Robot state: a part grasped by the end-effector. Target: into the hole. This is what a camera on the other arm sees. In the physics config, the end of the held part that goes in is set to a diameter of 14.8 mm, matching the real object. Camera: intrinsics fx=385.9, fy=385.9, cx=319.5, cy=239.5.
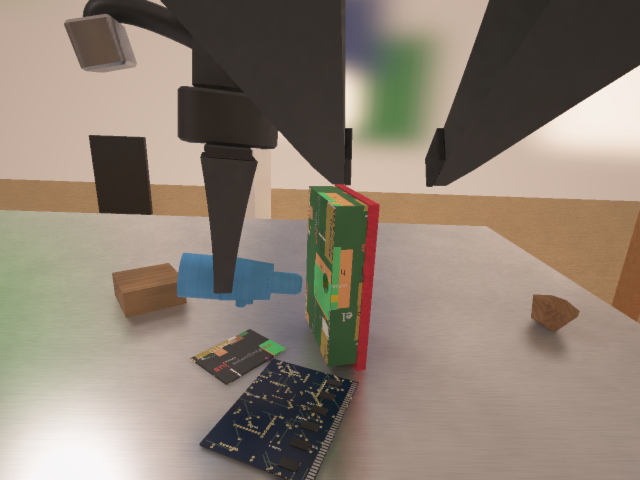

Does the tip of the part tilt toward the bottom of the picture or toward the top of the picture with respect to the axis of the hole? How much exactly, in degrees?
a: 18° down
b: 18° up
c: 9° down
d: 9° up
c
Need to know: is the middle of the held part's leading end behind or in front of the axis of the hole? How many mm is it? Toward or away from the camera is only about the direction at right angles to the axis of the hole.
Unclear from this view: somewhere between 2.0 mm behind and 14.0 mm behind. I'd look again from closer, or from another side.
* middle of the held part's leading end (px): (300, 284)
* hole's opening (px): (325, 283)
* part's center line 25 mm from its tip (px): (264, 281)
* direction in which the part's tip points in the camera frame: [0.97, 0.10, 0.20]
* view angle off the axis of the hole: 75°
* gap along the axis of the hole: 16.8 mm
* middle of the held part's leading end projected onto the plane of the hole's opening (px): (324, 282)
